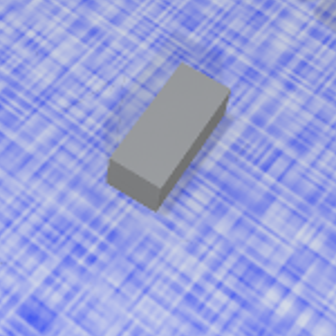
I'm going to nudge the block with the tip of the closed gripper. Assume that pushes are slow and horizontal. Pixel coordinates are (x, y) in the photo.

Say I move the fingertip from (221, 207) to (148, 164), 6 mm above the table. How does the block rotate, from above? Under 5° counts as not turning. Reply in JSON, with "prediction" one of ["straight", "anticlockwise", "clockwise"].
{"prediction": "clockwise"}

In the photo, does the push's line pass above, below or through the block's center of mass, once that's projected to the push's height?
Below it

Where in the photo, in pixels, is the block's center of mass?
(169, 135)

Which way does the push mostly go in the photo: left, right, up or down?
left
